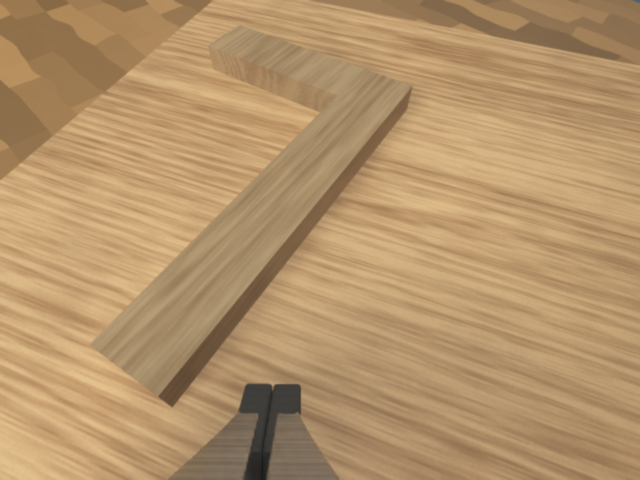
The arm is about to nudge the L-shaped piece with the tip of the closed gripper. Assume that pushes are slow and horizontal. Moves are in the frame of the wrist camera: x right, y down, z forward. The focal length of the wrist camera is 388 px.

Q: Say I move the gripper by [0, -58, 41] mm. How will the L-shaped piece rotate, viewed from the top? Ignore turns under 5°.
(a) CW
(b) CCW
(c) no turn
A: a
